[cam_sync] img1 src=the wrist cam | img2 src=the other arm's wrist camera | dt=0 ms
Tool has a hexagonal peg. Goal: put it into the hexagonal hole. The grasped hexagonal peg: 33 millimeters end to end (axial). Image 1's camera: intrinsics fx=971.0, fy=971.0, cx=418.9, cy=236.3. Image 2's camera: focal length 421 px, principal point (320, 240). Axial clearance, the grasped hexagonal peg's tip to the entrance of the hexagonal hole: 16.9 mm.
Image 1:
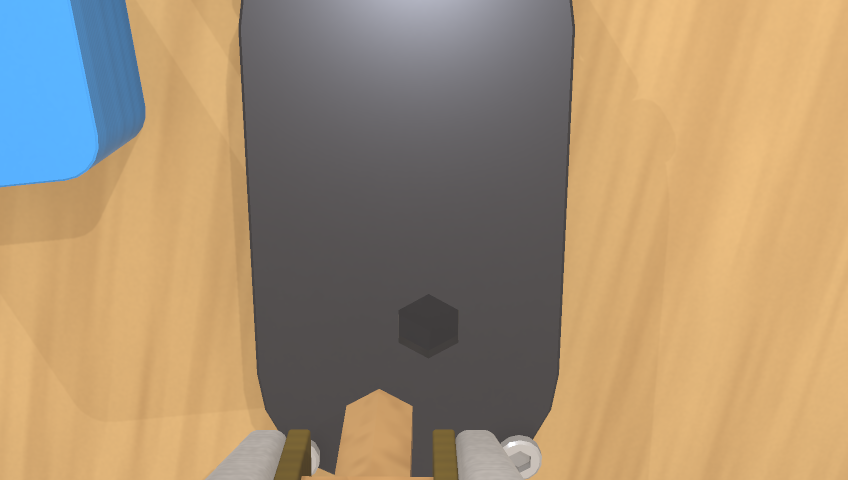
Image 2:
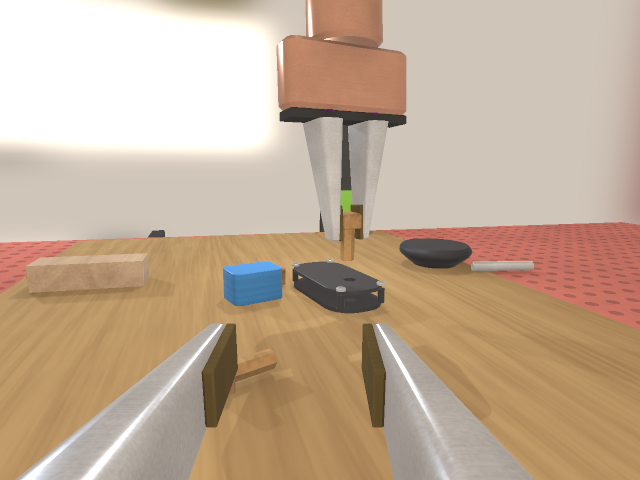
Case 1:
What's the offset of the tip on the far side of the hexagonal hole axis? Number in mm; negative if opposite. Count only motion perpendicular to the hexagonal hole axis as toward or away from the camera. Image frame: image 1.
6.4
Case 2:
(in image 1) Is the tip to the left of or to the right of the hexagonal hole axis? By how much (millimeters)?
6.1 mm left
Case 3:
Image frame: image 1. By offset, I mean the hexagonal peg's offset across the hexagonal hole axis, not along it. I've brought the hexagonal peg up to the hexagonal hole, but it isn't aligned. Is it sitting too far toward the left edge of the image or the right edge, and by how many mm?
The left edge, 6.1 mm
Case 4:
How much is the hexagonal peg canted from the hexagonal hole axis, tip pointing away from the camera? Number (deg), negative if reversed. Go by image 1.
-1
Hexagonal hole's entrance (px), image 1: (428, 326)
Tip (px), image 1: (379, 423)
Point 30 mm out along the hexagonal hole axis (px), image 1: (430, 429)
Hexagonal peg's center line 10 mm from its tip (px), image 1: (375, 465)
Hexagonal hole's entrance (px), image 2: (349, 279)
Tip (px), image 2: (347, 259)
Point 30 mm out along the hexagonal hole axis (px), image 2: (350, 238)
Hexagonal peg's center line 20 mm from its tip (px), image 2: (347, 231)
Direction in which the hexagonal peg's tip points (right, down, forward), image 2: [-0.01, 0.98, 0.20]
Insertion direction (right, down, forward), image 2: [-0.01, 0.98, 0.18]
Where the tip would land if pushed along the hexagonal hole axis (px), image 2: (346, 282)
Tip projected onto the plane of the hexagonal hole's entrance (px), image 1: (384, 366)
